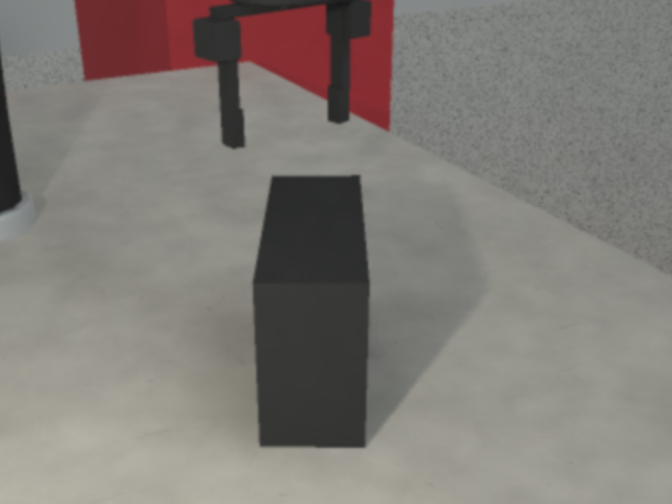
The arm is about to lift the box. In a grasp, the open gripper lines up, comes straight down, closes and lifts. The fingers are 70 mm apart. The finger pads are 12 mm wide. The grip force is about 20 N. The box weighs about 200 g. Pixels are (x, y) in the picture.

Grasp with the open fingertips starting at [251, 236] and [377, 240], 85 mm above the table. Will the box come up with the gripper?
Yes.
